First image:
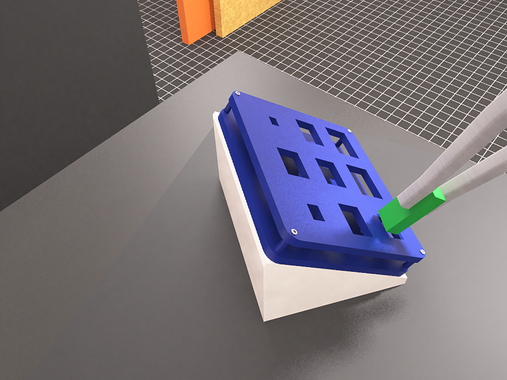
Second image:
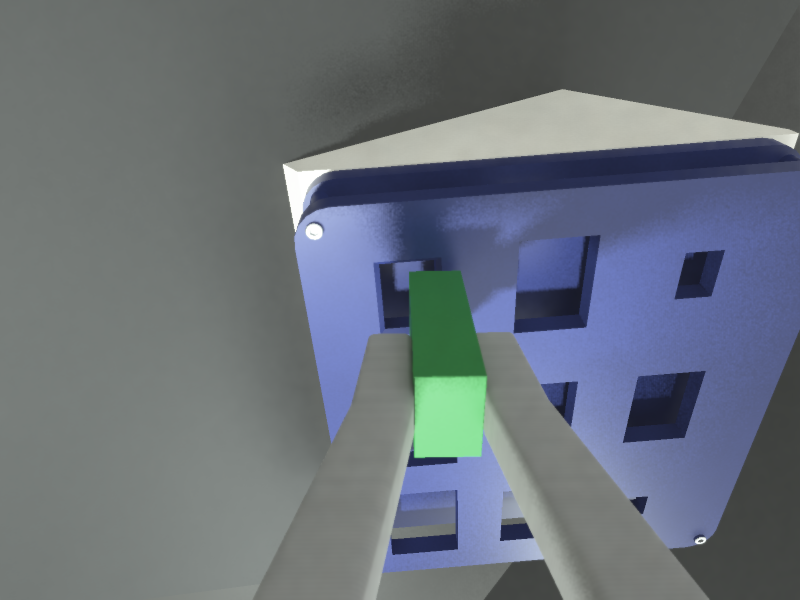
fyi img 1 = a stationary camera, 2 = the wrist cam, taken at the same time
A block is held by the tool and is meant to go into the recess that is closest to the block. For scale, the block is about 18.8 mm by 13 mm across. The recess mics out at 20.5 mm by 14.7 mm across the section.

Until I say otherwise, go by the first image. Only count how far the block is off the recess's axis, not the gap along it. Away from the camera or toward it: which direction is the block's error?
Toward the camera.

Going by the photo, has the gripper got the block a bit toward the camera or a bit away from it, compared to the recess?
A bit toward the camera, 5.1 mm.

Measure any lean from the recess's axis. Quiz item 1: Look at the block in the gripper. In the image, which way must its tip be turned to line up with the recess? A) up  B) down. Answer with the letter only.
B

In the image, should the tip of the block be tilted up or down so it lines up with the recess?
down

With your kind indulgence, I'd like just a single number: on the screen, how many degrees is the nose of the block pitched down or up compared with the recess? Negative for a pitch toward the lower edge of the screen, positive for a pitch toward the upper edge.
+6°

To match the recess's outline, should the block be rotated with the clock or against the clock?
against

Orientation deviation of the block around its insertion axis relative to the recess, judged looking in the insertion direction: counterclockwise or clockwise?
clockwise

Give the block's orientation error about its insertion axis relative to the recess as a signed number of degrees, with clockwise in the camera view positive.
3°

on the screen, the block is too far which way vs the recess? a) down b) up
b

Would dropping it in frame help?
Yes

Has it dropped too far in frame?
No
